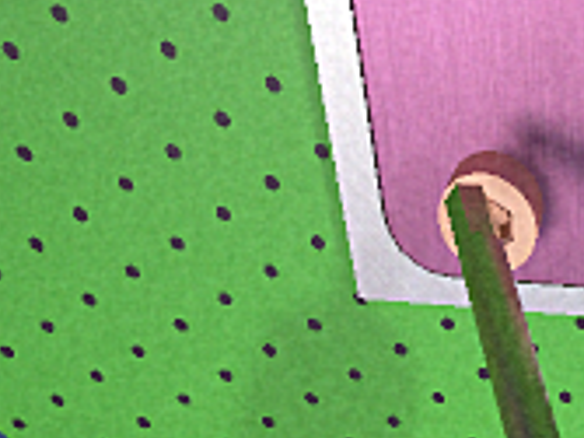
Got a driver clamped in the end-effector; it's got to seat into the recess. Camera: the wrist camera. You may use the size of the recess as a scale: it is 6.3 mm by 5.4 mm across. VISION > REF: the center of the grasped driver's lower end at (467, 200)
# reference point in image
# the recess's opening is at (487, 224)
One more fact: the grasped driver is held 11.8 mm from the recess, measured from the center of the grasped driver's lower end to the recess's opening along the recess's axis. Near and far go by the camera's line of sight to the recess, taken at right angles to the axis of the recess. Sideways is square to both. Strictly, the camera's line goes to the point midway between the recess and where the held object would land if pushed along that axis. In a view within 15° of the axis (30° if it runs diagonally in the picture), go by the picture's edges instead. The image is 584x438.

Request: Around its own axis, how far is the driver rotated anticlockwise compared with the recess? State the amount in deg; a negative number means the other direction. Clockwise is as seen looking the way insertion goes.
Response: 21
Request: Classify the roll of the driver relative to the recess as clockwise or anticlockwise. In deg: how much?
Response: 21° anticlockwise
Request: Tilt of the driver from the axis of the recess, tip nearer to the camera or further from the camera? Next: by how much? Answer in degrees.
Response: 4° nearer
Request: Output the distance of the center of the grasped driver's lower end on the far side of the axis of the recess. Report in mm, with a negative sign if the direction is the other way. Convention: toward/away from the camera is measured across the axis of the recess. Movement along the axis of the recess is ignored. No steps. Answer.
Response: -6.9
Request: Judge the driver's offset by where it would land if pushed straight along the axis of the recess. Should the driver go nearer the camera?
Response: No
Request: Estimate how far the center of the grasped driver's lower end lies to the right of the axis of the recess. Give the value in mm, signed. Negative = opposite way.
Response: -3.3
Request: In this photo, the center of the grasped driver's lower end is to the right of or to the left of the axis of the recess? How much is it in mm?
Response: 3.3 mm left
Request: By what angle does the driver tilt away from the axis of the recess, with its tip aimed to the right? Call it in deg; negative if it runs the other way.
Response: -22
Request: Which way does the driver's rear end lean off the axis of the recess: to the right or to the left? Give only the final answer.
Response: Right
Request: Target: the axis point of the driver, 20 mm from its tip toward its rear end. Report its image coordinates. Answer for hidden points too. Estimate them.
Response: (497, 308)
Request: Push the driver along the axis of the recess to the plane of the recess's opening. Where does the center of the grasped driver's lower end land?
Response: (482, 164)
